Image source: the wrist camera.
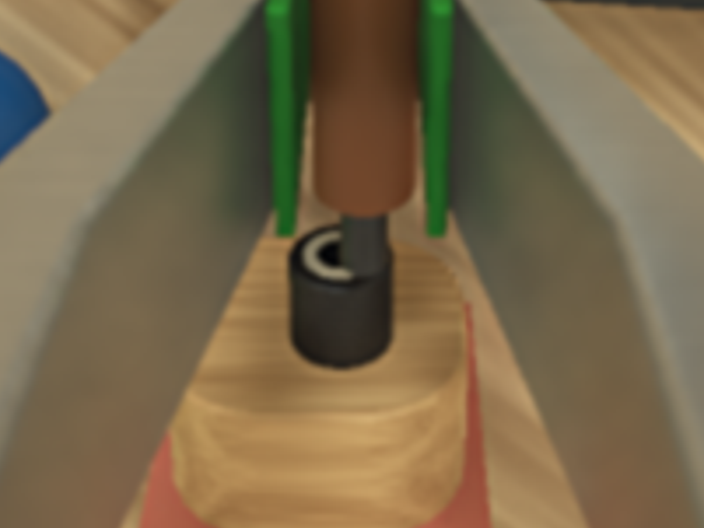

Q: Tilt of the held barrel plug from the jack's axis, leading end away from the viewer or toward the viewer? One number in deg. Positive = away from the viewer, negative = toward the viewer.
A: 0

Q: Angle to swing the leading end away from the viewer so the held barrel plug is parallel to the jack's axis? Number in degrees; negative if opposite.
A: 0

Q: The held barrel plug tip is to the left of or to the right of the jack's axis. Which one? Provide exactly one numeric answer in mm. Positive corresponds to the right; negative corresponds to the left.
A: 3

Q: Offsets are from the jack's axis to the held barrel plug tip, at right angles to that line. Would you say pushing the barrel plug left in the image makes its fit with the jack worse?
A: No

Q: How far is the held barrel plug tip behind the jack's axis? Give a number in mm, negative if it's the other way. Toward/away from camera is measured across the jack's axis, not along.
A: -8

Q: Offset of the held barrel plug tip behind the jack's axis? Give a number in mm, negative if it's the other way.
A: -8
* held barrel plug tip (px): (363, 267)
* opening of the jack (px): (341, 254)
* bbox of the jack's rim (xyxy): [315, 238, 366, 270]
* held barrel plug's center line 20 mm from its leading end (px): (364, 115)
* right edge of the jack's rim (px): (366, 254)
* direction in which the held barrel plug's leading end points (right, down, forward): [-0.01, 0.92, 0.39]
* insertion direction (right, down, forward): [0.00, 0.92, 0.39]
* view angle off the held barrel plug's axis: 52 degrees
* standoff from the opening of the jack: 4 mm
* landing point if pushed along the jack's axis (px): (363, 298)
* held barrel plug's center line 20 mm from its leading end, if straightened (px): (363, 115)
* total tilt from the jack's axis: 0 degrees
